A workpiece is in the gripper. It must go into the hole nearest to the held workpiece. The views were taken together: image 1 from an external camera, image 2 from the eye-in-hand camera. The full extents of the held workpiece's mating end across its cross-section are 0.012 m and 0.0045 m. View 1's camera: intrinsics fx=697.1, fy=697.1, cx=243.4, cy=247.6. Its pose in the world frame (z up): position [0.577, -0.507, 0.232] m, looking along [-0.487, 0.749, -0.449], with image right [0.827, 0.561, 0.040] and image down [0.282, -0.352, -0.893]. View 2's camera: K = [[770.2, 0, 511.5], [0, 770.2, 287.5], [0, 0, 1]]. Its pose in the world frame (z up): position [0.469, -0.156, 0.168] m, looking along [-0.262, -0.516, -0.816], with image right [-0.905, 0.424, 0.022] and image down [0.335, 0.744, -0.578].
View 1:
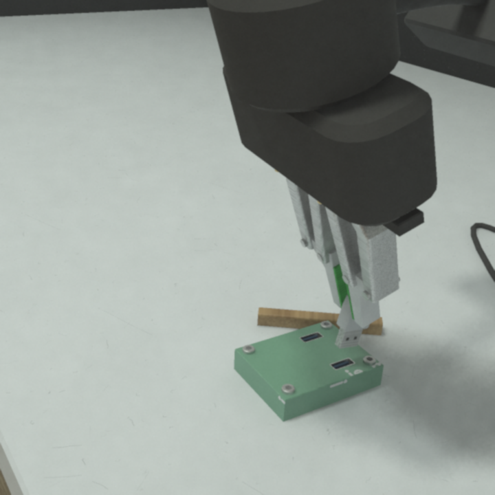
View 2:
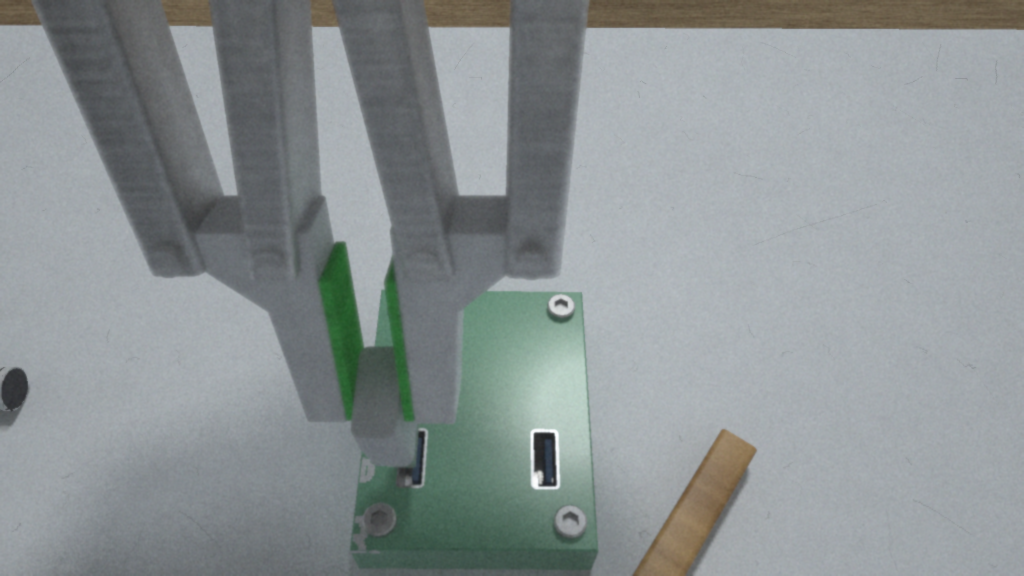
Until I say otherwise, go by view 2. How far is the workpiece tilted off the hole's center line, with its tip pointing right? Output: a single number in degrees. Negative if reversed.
+6
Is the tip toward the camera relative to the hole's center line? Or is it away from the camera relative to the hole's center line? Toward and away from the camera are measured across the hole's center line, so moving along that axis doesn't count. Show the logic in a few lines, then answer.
View 2: tip at [406, 437], hole at [412, 457]
View 1: tip at [345, 345], hole at [342, 363]
Let g be the gap along the axis, d the offset away from view 2's camera, and s the offset to the right in view 2
s ≈ -0.2 mm
In view 2 it looks 4.0 mm out along the axis: 0.4 g + 0.92 d = 4.0
In view 1 it looks 9.8 mm out along the axis: 0.82 g - 0.49 d + 0.31 s = 9.8
Solving: g = 11.6 mm, d = -0.7 mm
Final answer: toward
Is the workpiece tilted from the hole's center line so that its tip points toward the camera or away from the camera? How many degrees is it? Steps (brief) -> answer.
Tip at [406, 437]
20 mm back along its center line: [388, 408]
If it were straight, that would be at [396, 390]
The difference has a component of 14.4 px toward the camera
At about 5.02 px/mm, that's 14.4 / 5.02 = 2.9 mm
Its upper end leans asin(2.9 / 20) = 8° that way, so its tip points away from the camera
Final answer: away, 8°
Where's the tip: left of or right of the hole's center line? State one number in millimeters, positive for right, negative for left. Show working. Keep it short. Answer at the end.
Tip at [406, 437], hole at [412, 457]
Gap along the axis ≈ 11.7 mm
Pushed straight in, it lands at [411, 460]
Its miss has a component of 1.1 px left
Scale that way ≈ 4.79 px/mm
Offset = 1.1 / 4.79 = 0.2 mm
Final answer: -0.2
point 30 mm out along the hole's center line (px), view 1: [348, 315]
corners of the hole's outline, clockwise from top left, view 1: [330, 364], [348, 358], [354, 363], [335, 369]
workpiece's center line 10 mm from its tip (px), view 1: [351, 329]
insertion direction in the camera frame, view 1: [-0.04, 0.89, 0.45]
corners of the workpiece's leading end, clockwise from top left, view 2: [398, 408], [420, 408], [415, 468], [392, 467]
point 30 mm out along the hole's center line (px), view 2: [398, 391]
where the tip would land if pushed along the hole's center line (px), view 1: [343, 363]
